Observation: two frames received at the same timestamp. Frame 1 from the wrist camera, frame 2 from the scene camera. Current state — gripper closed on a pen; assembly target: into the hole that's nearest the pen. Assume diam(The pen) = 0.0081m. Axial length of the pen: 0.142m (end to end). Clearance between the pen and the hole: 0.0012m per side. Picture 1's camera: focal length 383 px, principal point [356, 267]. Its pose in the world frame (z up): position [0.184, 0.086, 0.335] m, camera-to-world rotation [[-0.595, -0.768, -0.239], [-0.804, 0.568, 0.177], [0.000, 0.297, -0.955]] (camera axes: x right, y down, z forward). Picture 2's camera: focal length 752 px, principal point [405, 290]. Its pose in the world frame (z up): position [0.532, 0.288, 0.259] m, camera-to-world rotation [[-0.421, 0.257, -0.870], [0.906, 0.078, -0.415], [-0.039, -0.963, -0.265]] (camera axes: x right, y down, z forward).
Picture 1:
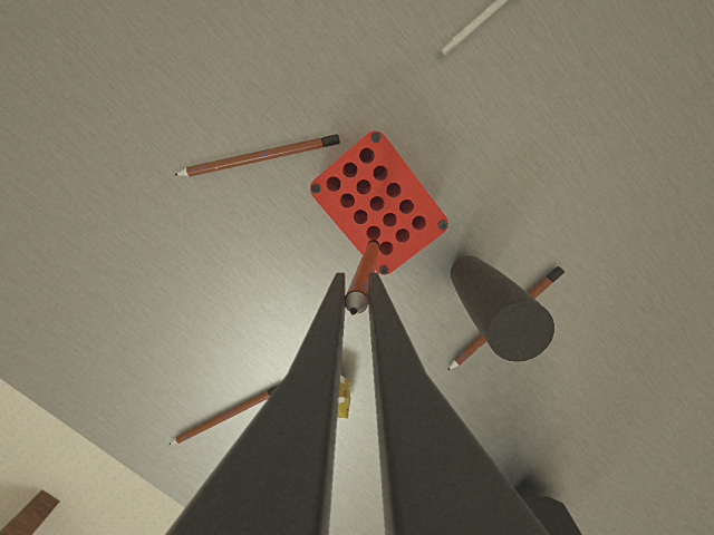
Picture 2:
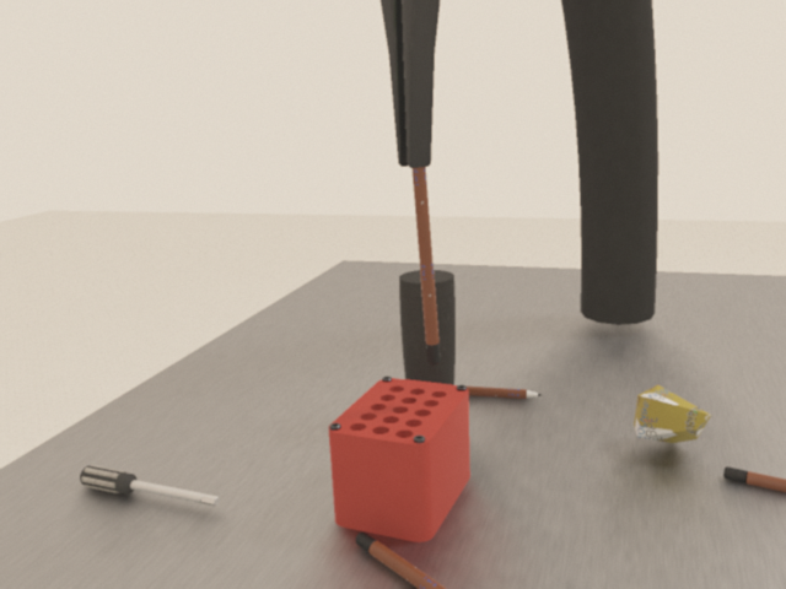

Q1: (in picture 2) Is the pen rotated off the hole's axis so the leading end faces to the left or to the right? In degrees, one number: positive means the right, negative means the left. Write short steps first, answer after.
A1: Leading end at [434, 362]
50 mm back along its center line: [428, 288]
If it were straight, that would be at [431, 285]
The difference has a component of 3.6 px to the left
At about 1.66 px/mm, that's 3.6 / 1.66 = 2.2 mm
Its back end leans asin(2.2 / 50) = 3° that way, so its leading end points to the right
So: 3
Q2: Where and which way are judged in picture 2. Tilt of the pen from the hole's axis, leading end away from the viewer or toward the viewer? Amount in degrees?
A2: Away, 7°
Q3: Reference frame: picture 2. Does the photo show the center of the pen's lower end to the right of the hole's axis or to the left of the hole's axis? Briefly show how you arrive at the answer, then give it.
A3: Leading end at [434, 362], hole at [431, 403]
Gap along the axis ≈ 27.4 mm
Pushed straight in, it lands at [435, 403]
Its miss has a component of 4.3 px to the right
Scale that way ≈ 1.58 px/mm
Offset = 4.3 / 1.58 = 2.7 mm
So: Right
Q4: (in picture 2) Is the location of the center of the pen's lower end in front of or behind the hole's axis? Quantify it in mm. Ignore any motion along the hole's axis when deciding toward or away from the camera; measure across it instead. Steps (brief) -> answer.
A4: Picture 2: leading end at [434, 362], hole at [431, 403]
Picture 1: leading end at [373, 245], hole at [373, 232]
Let g be the gap along the axis, d the offset away from picture 2's camera, and s the offset to the right in picture 2
s ≈ 2.7 mm
In picture 2 it looks 25.2 mm out along the axis: 0.91 g + 0.41 d = 25.2
In picture 1 it looks -1.6 mm across the axis (right is positive): 0.75 d - 0.66 s = -1.6
Solving: g = 27.6 mm, d = 0.2 mm
So: Behind, 0.2 mm
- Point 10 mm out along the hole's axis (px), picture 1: [374, 235]
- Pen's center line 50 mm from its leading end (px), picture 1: [369, 258]
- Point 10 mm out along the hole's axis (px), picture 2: [430, 388]
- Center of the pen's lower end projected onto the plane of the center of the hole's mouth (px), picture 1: [372, 236]
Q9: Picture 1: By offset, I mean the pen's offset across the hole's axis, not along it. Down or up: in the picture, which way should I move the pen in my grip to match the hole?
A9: up
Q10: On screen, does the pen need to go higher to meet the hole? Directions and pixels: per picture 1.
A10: Yes
